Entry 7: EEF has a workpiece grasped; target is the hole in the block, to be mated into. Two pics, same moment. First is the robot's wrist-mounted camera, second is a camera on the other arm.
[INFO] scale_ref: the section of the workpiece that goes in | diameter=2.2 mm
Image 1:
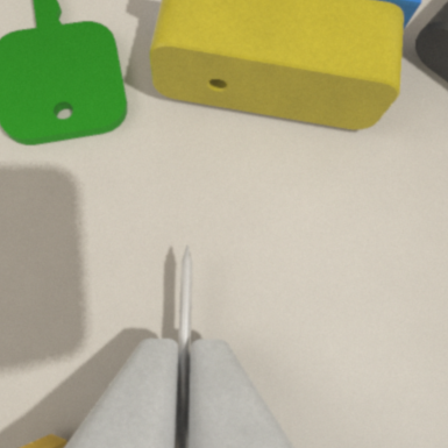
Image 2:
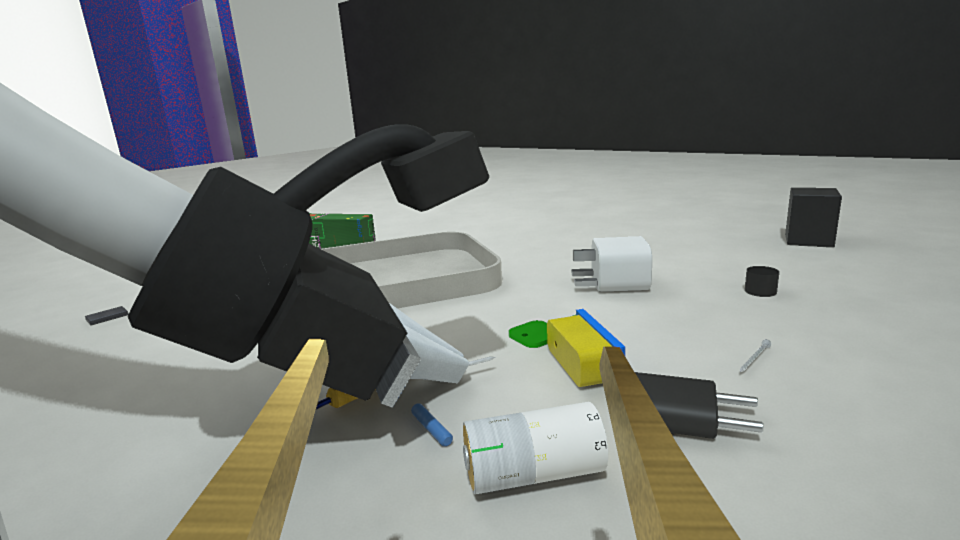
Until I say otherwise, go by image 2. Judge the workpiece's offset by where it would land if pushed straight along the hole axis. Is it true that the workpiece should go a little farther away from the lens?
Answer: No

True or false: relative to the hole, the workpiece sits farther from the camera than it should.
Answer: True

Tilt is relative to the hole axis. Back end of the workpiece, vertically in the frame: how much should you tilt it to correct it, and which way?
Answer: 4.6°, up

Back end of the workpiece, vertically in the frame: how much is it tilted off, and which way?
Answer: 4.6°, down

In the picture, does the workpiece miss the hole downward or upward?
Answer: It misses downward in the picture.

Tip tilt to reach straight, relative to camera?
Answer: 6.9° toward the camera.

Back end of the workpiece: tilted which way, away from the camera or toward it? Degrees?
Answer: Toward the camera, 6.9°

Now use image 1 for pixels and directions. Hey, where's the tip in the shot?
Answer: [187, 245]

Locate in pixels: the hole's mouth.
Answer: [217, 85]

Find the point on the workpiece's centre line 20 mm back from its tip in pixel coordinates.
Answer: [184, 357]

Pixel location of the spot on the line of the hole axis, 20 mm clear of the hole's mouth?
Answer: [201, 176]

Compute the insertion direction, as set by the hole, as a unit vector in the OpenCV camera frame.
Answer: [0.16, -0.94, 0.30]

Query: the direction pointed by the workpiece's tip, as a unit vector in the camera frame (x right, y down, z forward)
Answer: [0.01, -0.96, 0.28]

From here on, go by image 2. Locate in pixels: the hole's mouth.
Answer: [555, 344]

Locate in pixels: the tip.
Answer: [495, 357]

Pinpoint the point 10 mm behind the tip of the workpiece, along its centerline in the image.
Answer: [478, 361]

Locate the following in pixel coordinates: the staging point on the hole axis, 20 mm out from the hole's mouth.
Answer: [519, 350]

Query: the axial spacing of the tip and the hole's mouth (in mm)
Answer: 33.2 mm

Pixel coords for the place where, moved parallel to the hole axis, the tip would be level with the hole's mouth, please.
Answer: [555, 347]

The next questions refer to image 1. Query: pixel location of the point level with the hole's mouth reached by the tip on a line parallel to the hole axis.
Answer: [215, 90]

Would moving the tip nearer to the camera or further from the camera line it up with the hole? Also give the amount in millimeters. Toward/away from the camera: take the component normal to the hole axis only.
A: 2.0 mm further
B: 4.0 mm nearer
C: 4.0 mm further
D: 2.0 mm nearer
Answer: D

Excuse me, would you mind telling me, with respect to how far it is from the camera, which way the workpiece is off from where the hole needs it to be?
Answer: Too far from the camera
